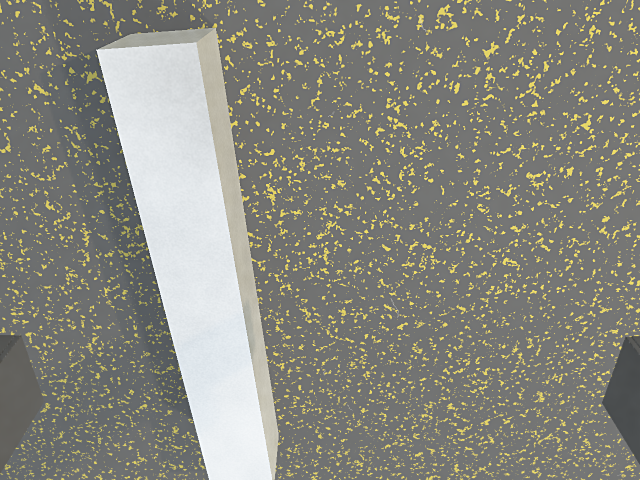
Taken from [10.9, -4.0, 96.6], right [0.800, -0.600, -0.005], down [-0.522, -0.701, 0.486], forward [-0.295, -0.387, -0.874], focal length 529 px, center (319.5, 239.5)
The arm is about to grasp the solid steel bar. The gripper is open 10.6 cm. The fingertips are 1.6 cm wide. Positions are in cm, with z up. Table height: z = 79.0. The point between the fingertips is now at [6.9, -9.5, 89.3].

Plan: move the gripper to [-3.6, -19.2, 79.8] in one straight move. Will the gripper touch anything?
No
